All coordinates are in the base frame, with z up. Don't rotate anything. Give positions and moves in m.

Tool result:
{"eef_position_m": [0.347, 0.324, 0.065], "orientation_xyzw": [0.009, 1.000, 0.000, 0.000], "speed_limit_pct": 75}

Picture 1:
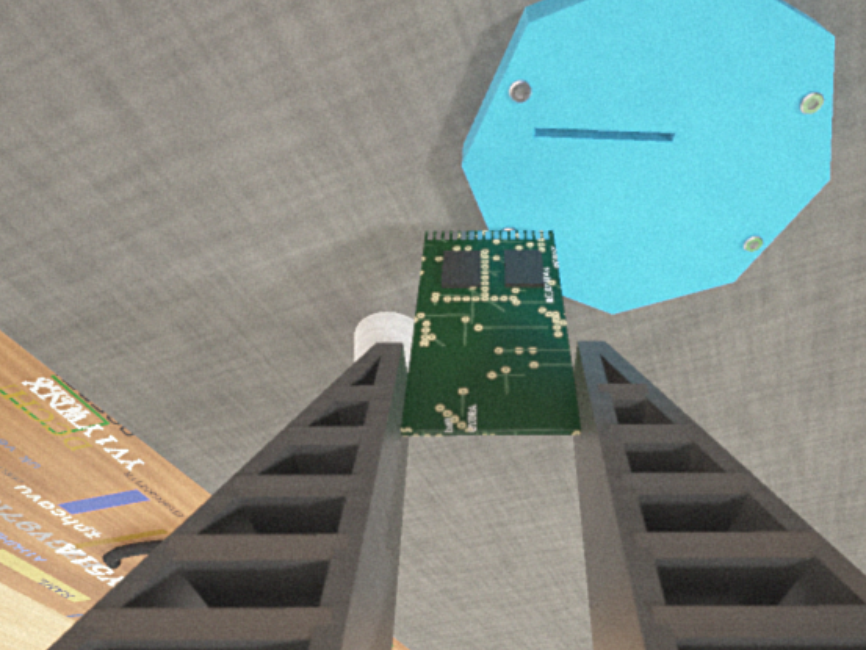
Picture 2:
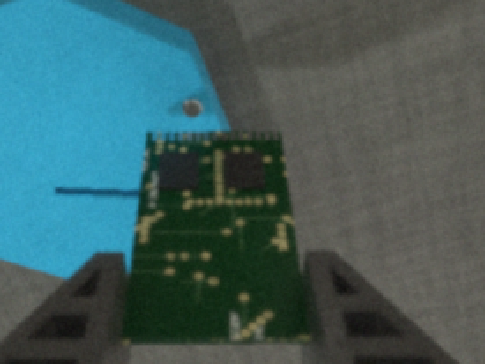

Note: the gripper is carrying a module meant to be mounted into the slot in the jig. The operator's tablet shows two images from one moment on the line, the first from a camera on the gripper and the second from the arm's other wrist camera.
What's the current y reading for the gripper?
0.324
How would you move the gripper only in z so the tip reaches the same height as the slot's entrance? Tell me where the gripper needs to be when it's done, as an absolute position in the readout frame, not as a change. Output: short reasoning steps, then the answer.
Now at [0.347, 0.324, 0.065]
Move by [0.000, 0.000, -0.005]
x: 0.347 + 0.000 = 0.347
y: 0.324 + 0.000 = 0.324
z: 0.065 - 0.005 = 0.060
Final answer: [0.347, 0.324, 0.060]
